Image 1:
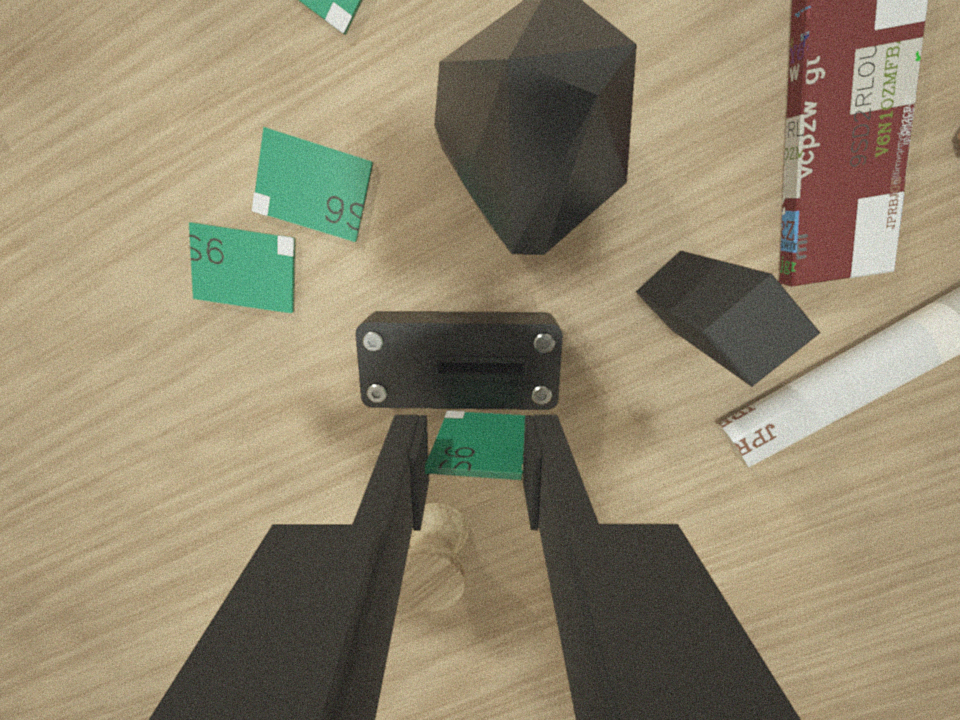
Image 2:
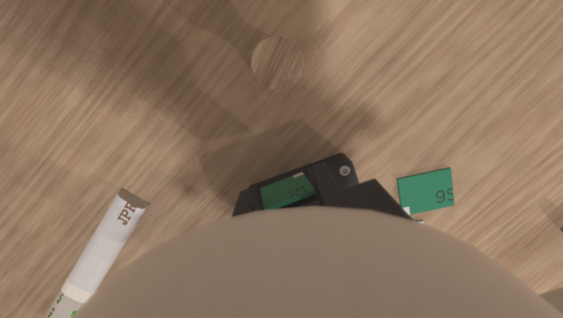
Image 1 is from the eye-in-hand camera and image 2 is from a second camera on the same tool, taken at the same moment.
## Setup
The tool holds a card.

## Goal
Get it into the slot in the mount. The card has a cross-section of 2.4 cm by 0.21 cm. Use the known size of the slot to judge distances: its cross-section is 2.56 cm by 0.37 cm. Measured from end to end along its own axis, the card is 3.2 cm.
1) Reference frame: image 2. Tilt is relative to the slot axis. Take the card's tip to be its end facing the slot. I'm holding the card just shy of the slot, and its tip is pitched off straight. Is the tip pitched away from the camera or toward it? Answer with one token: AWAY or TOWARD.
AWAY
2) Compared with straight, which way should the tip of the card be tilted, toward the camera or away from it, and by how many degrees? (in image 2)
Toward the camera, 2°
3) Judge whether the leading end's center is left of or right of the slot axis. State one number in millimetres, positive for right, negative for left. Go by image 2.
-4.9
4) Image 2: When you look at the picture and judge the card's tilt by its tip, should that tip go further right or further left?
The tip should go further right.
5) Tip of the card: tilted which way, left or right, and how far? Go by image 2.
5° to the left
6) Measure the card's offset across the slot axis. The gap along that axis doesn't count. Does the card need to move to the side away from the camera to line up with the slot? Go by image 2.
Yes
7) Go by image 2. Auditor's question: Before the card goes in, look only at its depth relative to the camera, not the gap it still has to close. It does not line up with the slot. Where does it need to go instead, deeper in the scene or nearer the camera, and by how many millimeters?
Deeper in the scene, 14.2 mm
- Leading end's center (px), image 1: [485, 415]
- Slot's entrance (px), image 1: [480, 368]
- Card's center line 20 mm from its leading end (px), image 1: [478, 448]
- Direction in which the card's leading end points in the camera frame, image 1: [0.11, -0.33, 0.94]
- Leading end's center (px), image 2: [281, 181]
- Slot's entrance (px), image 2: [294, 204]
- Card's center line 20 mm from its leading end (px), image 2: [286, 192]
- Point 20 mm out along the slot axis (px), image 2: [297, 219]
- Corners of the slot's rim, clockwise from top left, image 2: [271, 209], [315, 193], [317, 199], [273, 215]
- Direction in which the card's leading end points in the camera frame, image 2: [-0.12, -0.20, 0.97]
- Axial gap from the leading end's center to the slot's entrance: 1.3 mm
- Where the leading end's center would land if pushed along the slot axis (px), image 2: [281, 181]
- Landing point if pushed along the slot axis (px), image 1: [485, 413]
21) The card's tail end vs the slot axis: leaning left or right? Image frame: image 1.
Left
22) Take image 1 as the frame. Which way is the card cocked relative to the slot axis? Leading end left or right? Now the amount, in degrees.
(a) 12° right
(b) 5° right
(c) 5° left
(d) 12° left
b
